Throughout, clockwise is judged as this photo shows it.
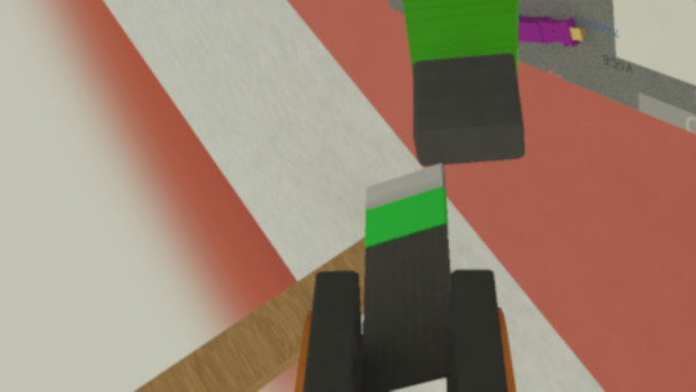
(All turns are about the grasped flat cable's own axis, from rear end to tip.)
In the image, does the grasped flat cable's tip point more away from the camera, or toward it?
away
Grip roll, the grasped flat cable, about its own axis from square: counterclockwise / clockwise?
counterclockwise
